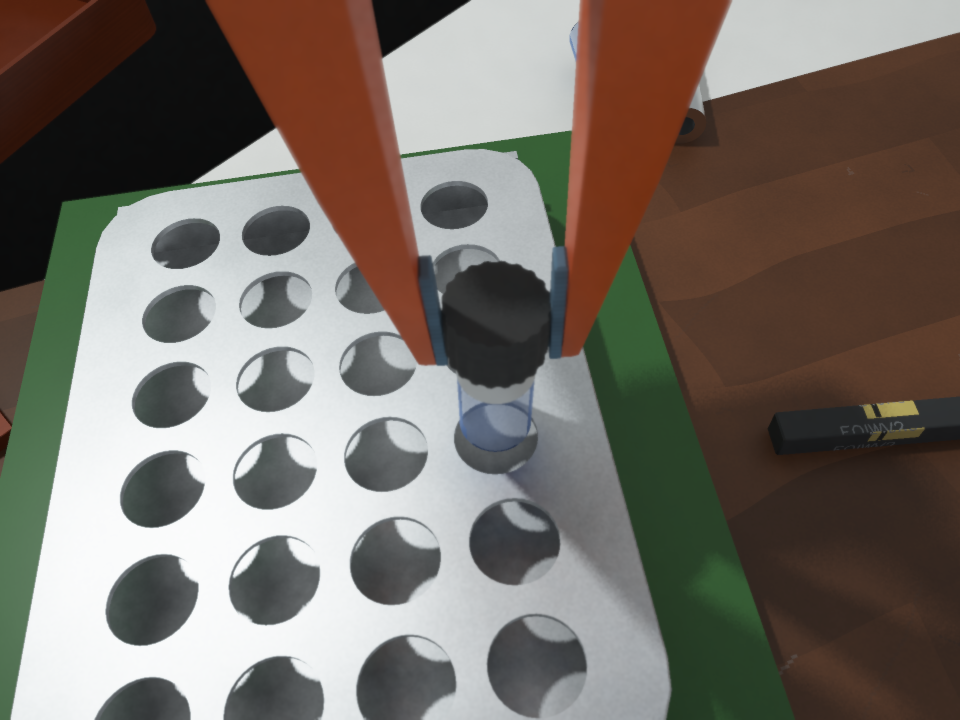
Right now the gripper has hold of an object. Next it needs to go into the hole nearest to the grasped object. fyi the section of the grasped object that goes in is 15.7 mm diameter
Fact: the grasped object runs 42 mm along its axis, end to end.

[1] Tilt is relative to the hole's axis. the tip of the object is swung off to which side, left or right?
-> left

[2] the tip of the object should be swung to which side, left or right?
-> right

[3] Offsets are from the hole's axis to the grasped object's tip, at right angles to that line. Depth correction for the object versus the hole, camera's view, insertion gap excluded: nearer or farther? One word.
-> nearer

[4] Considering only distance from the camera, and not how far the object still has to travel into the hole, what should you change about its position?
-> Move it closer to the camera
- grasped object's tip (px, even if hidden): x=495, y=422
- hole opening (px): x=495, y=436
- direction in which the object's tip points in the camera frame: [0.01, 0.57, 0.82]
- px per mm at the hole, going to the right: 4.5
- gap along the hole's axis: 1.4 mm
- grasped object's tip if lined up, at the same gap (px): x=495, y=433
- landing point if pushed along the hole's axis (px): x=495, y=425
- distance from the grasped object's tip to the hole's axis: 2.7 mm
